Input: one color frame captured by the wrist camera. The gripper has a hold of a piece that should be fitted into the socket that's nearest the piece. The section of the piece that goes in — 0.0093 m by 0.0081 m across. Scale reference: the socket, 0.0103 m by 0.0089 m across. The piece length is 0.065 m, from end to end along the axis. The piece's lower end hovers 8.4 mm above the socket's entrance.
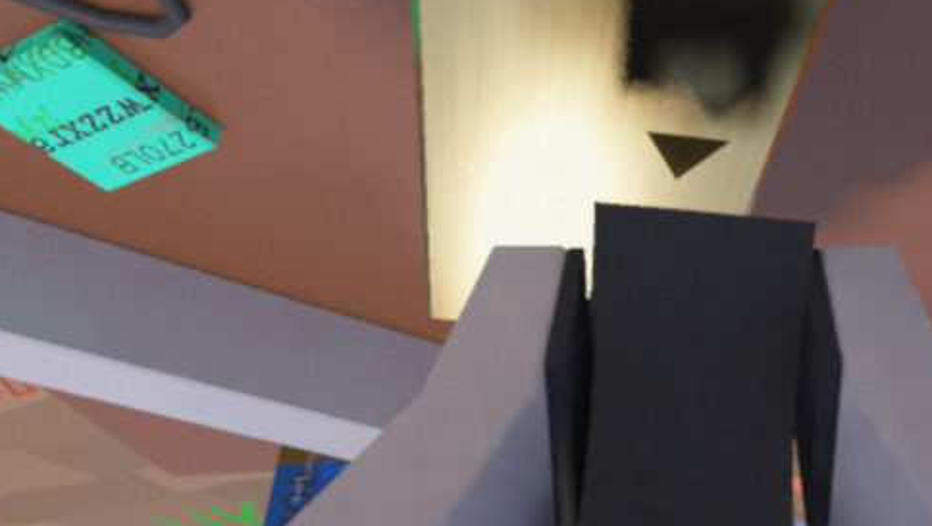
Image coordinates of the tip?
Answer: (696,223)
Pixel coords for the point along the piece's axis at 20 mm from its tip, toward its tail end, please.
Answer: (688,372)
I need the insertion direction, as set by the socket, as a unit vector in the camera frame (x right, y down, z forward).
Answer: [0.02, -0.85, 0.53]
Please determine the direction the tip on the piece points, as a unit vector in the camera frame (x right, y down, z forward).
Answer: [0.06, -0.83, 0.56]
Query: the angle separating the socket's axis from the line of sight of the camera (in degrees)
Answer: 52
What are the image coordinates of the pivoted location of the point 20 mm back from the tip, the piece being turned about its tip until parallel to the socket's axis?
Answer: (695,375)
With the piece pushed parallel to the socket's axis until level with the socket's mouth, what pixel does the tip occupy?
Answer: (697,167)
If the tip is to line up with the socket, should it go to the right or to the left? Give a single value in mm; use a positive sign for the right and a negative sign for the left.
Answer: -1.6
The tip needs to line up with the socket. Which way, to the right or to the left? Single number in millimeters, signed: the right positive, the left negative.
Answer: -1.6
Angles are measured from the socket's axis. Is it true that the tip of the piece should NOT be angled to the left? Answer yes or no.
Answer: no
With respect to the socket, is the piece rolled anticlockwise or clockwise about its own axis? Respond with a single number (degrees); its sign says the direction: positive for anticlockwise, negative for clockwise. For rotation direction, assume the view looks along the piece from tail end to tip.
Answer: 5
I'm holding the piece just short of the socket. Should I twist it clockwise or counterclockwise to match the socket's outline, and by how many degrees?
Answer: Clockwise, 5 degrees.
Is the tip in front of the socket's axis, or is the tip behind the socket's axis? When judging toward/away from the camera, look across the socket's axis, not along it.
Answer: behind
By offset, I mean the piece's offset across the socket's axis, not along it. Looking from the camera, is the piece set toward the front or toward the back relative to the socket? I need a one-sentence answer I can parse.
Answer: It is set toward the back.
